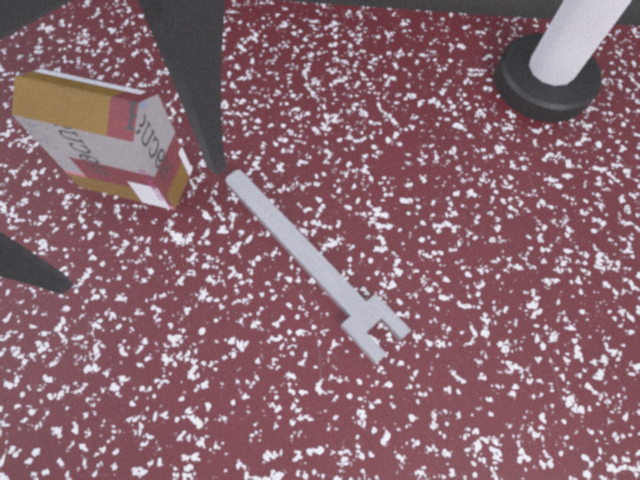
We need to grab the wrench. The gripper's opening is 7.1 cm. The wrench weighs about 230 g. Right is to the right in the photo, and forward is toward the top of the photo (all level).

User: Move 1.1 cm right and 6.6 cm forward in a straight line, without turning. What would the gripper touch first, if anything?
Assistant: Nothing
